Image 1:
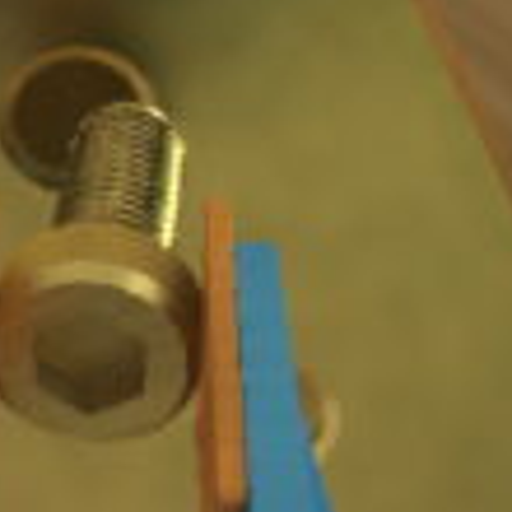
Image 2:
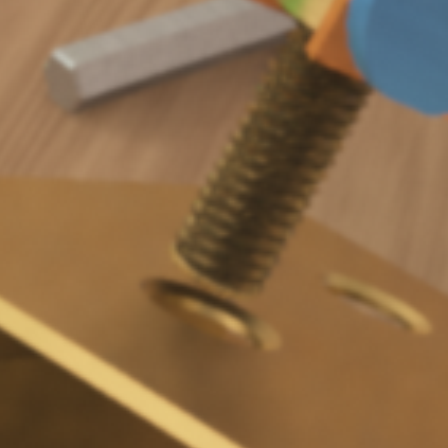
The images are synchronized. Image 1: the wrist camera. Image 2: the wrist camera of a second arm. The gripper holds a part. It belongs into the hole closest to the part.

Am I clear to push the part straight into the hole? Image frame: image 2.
Not yet. Tilt the part's back end 5° left and 7° away from the camera, pivoting on its leading end. Shift the part 1.0 mm right and 3.6 mm towards the camera. Then slide it straight in.
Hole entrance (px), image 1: (77, 122)
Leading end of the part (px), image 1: (129, 151)
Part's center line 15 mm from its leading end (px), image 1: (109, 258)
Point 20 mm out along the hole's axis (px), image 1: (89, 266)
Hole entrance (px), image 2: (211, 312)
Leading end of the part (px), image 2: (213, 272)
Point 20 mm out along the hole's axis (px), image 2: (319, 69)
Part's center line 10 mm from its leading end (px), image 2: (274, 163)
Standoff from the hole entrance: 2.0 mm
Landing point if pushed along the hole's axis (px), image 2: (203, 296)
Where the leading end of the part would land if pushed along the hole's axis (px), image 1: (127, 138)

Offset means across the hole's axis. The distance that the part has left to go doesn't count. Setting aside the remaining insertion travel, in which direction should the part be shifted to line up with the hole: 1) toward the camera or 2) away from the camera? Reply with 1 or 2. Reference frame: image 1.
1
